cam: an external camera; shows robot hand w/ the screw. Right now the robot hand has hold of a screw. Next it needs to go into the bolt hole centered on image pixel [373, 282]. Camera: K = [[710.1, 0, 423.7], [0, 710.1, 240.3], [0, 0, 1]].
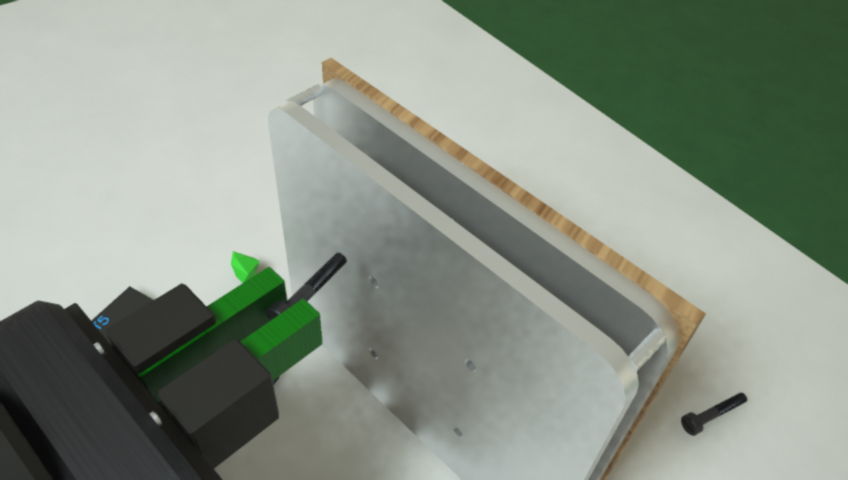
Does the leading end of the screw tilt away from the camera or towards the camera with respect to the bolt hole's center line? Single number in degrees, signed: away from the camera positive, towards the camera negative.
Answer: +9
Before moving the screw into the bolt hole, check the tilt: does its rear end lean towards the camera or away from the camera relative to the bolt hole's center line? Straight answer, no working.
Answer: Towards
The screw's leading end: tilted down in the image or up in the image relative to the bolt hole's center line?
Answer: Up
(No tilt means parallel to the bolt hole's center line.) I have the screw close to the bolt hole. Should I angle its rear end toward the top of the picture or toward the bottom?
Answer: Top
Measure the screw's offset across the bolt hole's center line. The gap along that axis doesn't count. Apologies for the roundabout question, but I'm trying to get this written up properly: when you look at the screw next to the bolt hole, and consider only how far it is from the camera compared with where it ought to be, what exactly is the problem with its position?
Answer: It's too close to the camera
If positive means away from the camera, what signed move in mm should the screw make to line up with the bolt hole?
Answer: +13.5 mm
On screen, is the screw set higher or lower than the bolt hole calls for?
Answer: higher
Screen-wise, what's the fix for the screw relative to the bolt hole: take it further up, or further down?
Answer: Take it further down on the screen.
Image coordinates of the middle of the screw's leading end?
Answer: [341, 257]
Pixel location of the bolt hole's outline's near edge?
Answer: [376, 280]
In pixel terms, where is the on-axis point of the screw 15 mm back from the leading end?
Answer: [318, 280]
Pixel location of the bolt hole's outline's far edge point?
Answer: [371, 283]
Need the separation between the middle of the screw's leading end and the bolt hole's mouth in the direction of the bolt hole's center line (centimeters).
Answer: 1.17
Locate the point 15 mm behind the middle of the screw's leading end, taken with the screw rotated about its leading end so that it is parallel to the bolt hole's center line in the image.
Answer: [312, 277]
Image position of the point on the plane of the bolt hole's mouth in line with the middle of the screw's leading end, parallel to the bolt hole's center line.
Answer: [363, 243]
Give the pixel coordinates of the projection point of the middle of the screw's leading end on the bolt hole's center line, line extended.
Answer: [353, 296]
